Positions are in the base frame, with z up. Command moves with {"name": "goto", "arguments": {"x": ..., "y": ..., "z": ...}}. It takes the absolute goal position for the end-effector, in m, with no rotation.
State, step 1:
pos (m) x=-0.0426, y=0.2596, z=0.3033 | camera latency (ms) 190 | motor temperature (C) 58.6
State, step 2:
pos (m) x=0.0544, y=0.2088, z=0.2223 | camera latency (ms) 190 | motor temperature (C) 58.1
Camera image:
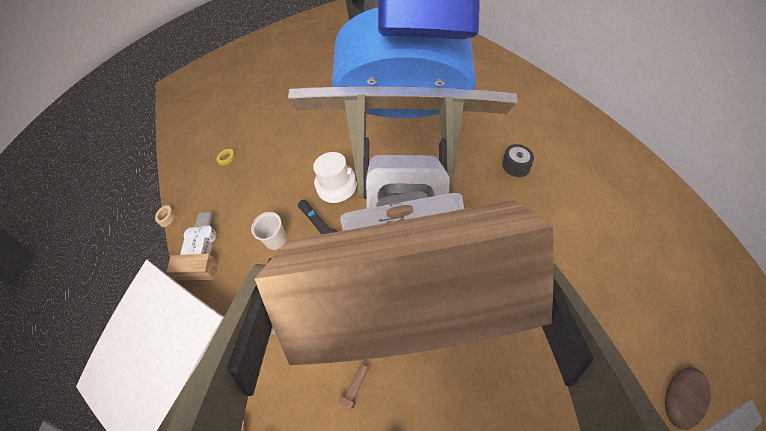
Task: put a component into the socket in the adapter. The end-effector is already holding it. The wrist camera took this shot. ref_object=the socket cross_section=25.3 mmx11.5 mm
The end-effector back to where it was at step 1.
{"name": "goto", "arguments": {"x": -0.0426, "y": 0.2596, "z": 0.3033}}

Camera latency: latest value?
190 ms
